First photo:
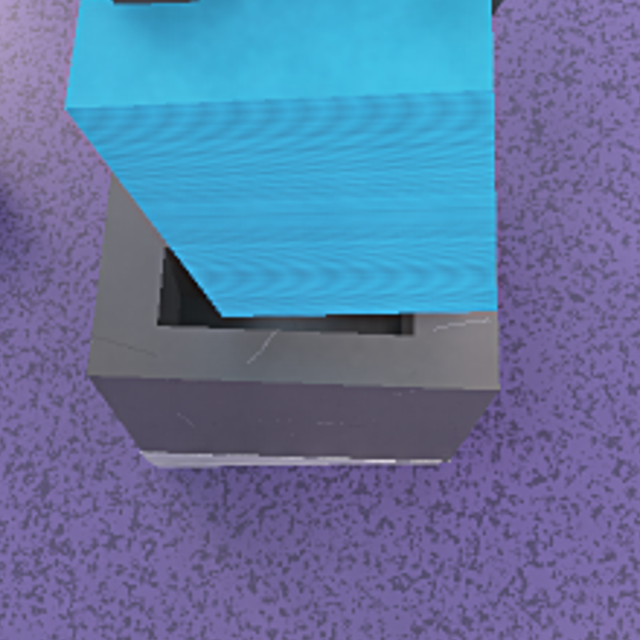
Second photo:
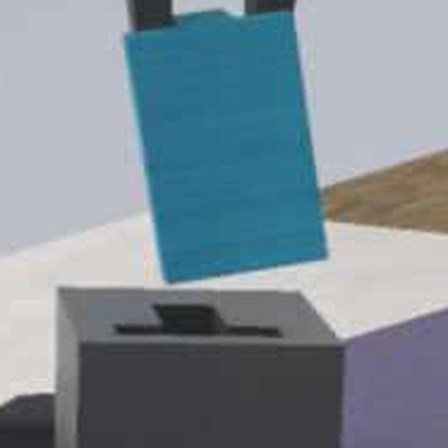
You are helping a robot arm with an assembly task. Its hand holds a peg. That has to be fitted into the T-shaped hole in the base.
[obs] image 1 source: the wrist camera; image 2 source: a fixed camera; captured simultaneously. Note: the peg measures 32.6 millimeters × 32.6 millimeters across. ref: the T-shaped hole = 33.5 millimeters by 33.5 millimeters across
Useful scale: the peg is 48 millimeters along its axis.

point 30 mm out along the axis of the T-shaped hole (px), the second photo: (195, 173)
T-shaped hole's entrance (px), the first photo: (292, 213)
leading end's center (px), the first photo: (361, 189)
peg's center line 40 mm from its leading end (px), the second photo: (206, 61)

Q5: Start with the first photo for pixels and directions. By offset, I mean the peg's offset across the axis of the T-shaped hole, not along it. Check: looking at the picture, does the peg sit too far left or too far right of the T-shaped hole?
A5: Too far right

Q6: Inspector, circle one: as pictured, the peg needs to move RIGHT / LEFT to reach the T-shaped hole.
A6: Left
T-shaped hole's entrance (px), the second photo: (191, 319)
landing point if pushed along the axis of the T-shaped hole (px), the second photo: (235, 322)
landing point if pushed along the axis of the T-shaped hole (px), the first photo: (356, 232)

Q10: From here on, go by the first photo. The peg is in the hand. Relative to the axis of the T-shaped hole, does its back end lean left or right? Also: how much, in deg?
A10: left, 10°

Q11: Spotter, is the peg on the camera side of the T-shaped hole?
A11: Yes

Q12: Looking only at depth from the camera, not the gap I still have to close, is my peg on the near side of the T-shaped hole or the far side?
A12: It's on the near side.
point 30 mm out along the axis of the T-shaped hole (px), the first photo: (290, 99)
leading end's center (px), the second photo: (237, 258)
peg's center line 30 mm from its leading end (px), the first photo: (322, 52)
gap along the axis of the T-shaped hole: 0.013 m
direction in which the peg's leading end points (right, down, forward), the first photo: [0.11, 0.35, 0.93]

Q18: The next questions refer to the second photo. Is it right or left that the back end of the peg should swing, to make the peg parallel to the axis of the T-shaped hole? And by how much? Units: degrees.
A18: right, 10°

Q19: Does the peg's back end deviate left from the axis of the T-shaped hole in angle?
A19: yes
